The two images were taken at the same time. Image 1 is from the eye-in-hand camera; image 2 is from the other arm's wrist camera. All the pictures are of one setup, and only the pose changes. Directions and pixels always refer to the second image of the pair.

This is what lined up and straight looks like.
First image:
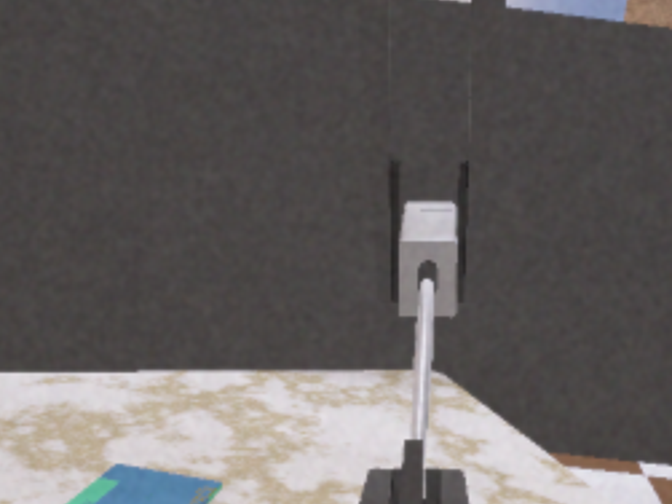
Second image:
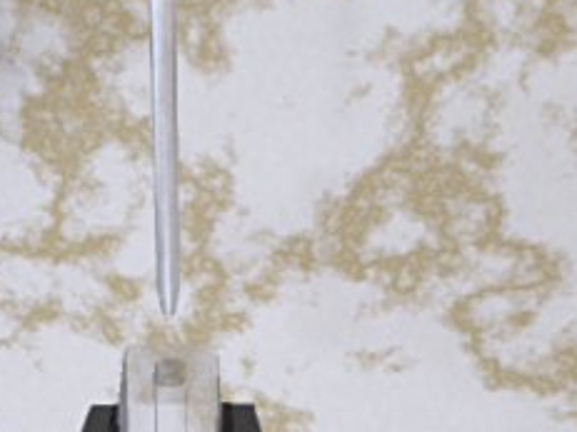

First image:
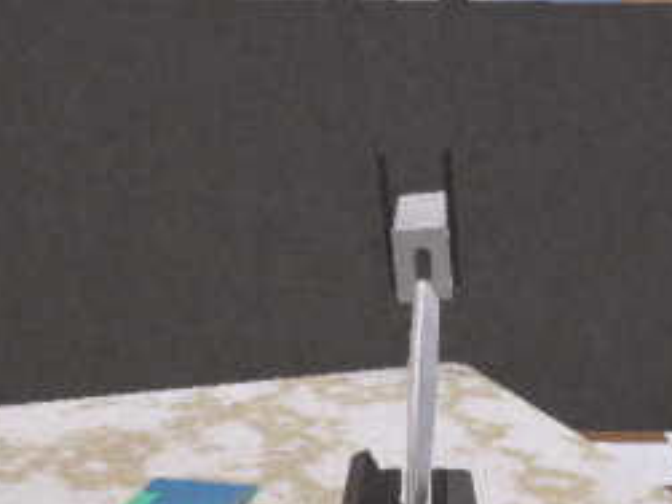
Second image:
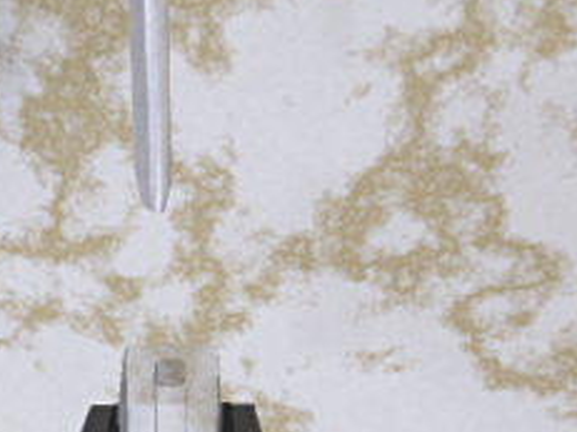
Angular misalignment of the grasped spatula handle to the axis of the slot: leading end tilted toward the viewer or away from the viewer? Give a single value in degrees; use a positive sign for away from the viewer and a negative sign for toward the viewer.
0
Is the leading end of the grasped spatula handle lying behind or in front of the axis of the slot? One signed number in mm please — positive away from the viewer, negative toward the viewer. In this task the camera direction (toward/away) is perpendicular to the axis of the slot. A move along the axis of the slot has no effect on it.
-0.2
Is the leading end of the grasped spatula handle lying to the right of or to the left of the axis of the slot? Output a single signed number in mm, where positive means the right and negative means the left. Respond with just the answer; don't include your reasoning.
-1.8
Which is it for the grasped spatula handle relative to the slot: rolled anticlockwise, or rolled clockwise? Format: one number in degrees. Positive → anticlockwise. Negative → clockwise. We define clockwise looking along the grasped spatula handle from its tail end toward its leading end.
24

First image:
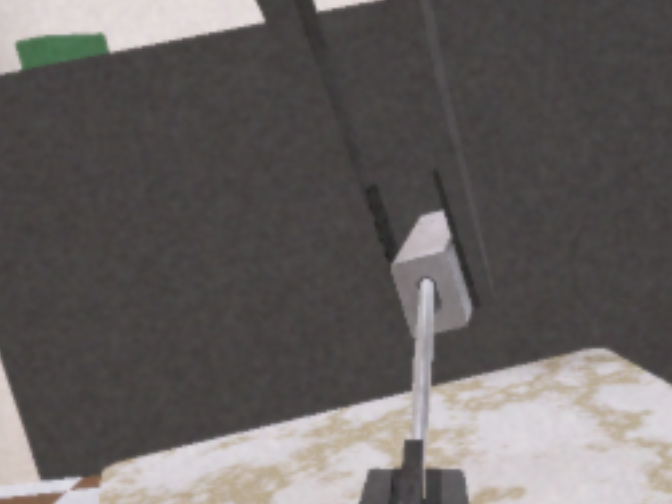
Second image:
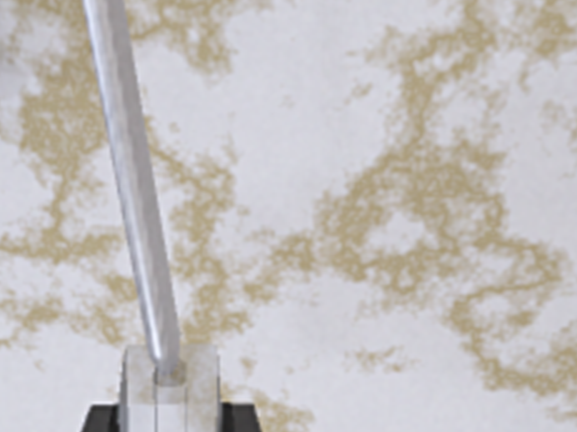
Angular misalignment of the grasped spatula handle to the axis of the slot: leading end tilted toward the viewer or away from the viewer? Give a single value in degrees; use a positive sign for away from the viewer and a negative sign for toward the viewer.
0
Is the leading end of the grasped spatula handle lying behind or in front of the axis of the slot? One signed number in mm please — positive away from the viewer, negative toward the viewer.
-1.6
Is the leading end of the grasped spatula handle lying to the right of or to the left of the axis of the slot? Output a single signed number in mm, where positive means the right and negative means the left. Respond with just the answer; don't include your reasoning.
-0.2
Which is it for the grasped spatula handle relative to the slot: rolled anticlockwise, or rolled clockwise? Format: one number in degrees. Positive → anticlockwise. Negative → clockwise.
-17

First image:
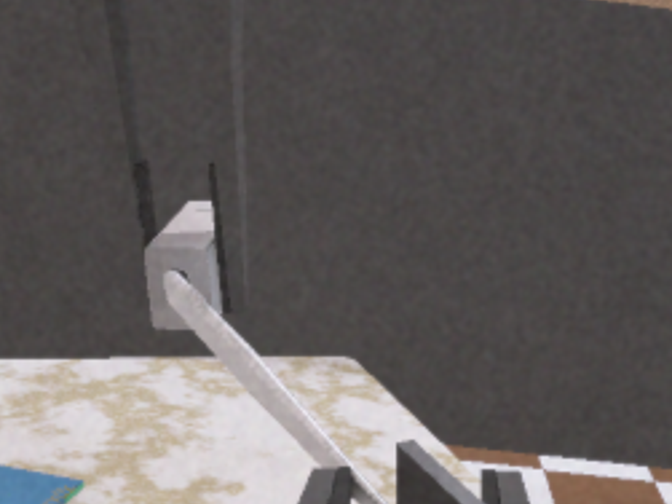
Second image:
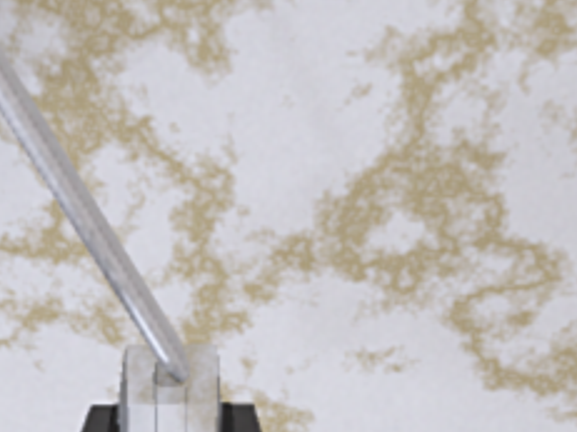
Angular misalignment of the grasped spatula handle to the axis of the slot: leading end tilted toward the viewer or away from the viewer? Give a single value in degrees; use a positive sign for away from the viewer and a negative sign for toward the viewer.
-2
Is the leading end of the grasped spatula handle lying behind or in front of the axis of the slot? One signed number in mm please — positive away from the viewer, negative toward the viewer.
-1.9
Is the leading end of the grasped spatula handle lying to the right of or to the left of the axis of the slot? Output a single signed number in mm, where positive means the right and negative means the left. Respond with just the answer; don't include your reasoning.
2.1
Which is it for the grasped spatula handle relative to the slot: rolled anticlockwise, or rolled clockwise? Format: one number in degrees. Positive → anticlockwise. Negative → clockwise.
0

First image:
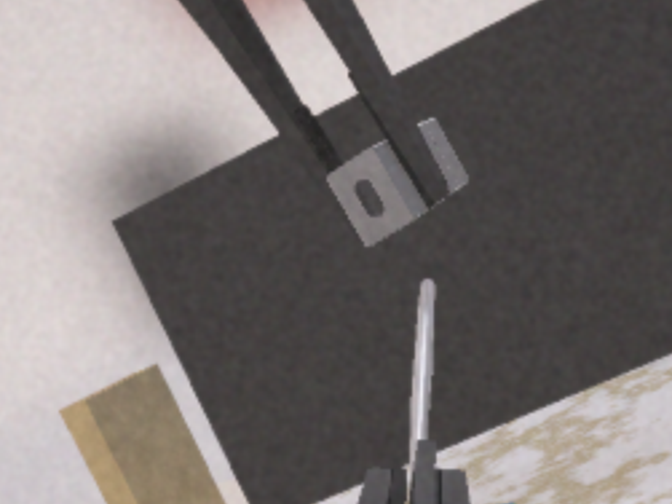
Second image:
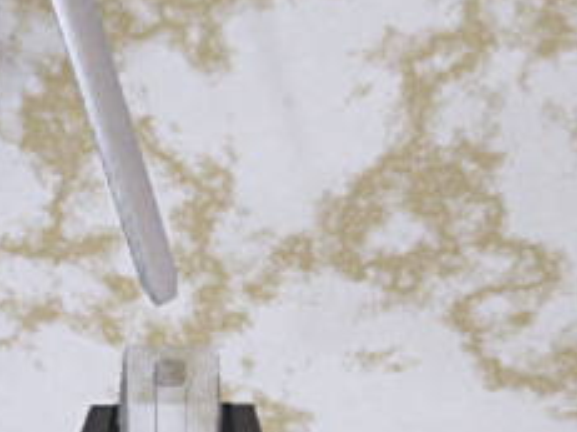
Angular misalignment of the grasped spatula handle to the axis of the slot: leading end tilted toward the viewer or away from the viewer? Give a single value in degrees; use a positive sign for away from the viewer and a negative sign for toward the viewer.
-9
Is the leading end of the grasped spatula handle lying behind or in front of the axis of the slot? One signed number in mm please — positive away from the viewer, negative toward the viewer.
25.5
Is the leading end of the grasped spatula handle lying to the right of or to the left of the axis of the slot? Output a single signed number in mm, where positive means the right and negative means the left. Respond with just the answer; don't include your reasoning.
-0.3
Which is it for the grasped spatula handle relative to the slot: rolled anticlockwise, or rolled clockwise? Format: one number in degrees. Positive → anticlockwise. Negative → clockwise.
-39

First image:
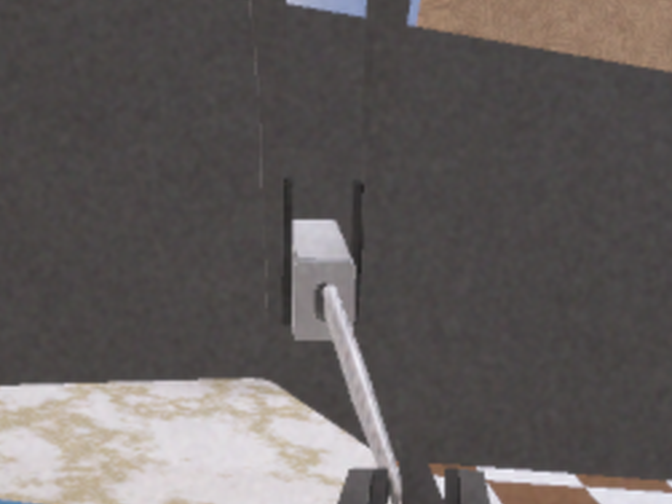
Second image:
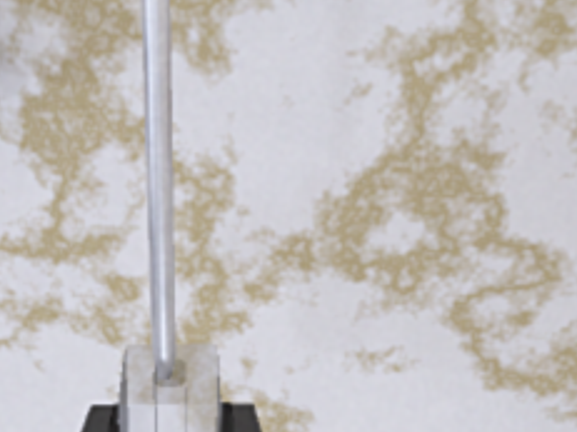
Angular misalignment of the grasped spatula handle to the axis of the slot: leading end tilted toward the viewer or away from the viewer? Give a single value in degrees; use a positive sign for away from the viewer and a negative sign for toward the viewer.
1
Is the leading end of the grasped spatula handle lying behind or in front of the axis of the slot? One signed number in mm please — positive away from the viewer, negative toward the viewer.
-1.6
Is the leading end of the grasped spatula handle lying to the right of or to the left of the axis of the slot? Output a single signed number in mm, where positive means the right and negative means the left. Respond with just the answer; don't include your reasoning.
-1.0
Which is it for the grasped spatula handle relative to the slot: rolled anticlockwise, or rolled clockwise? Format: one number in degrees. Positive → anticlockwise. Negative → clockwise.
5
